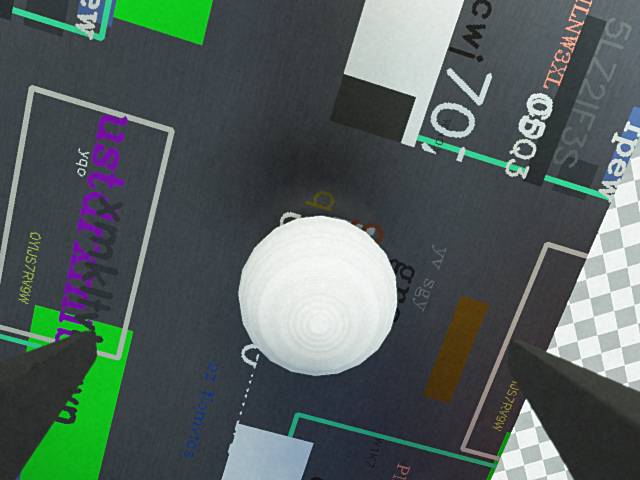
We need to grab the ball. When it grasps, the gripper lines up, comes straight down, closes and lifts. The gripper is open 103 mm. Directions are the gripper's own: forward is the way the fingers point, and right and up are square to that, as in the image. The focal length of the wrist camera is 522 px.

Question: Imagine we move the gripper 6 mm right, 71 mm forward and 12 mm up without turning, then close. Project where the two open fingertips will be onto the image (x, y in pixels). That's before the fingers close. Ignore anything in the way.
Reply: (186, 235) and (459, 243)

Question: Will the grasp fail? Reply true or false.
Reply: true

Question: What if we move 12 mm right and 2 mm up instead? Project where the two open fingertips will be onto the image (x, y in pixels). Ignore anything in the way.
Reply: (145, 337) and (557, 347)

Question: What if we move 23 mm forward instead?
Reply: (127, 311) and (480, 319)

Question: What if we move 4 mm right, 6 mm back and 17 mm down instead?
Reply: (107, 420) and (525, 428)

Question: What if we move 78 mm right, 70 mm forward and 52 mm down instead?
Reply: (369, 395) and (619, 400)
